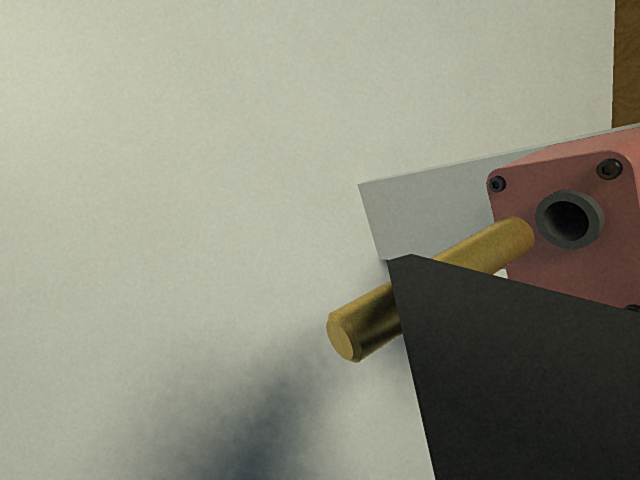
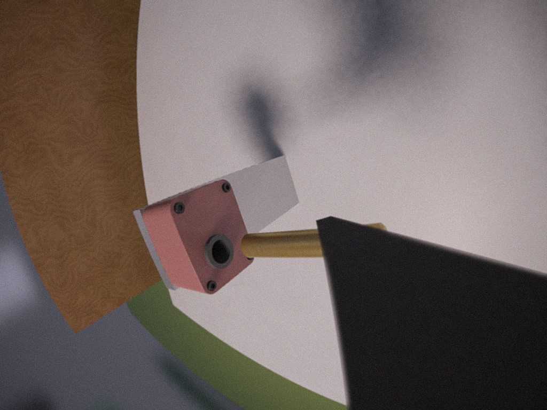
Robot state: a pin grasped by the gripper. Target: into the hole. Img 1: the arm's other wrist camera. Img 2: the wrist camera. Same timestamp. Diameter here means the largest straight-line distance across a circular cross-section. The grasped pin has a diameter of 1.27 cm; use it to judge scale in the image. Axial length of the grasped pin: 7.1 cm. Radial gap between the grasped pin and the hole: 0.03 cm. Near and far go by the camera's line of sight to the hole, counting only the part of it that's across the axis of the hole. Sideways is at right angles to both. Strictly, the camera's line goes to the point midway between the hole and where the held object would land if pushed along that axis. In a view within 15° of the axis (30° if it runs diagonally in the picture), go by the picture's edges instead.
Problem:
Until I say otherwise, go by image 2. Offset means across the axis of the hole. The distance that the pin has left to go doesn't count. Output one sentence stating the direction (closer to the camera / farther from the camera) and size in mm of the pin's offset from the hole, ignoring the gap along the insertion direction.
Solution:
The pin is 7.4 mm farther from the camera.
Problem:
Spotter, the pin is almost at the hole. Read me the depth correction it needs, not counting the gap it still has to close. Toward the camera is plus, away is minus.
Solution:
+7.4 mm
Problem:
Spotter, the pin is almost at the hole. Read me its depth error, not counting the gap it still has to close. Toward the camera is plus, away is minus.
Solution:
-7.4 mm
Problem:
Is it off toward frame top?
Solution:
Yes
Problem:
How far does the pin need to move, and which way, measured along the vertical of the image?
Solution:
3.2 mm toward the bottom
